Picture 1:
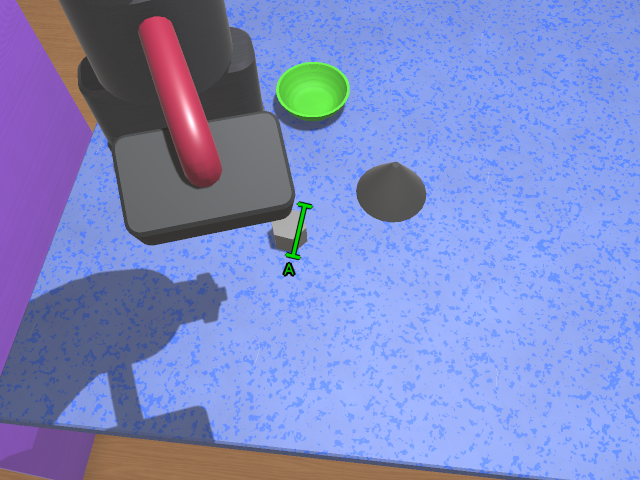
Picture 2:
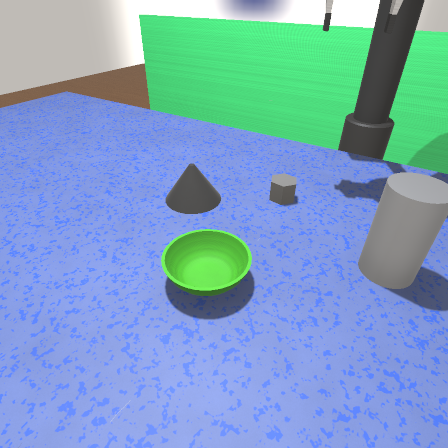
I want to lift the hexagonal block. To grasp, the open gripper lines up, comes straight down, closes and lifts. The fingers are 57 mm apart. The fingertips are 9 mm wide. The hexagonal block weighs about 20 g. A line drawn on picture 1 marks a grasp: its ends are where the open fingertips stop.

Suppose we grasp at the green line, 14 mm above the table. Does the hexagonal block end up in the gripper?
Yes
